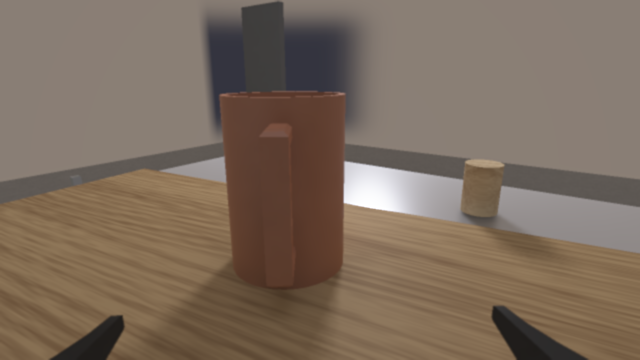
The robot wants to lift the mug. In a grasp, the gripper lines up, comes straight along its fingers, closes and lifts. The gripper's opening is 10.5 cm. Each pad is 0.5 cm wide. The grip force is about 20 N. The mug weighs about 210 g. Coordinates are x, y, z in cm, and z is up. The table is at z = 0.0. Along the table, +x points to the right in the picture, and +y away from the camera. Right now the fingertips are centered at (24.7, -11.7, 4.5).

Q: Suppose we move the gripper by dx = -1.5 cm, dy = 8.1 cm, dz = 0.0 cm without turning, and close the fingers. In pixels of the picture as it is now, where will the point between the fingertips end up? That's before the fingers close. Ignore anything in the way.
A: (284, 213)

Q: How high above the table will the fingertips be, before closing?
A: 4.5 cm

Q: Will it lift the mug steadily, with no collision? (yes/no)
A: yes

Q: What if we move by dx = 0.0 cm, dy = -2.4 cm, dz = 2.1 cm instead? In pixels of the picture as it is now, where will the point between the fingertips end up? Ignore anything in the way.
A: (306, 301)

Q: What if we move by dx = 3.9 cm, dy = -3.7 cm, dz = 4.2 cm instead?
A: (555, 235)
